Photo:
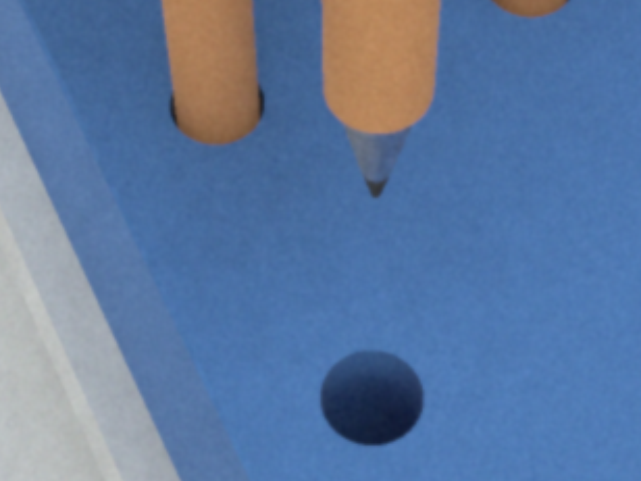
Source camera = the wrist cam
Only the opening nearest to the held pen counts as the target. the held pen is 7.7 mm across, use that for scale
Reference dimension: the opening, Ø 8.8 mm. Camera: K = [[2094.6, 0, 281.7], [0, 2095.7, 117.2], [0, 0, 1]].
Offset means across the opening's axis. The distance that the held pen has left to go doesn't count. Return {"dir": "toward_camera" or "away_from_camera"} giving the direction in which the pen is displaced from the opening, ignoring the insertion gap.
{"dir": "away_from_camera"}
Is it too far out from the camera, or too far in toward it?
Too far out from the camera, 5.1 mm.
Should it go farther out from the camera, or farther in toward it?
Farther in toward the camera, 5.1 mm.
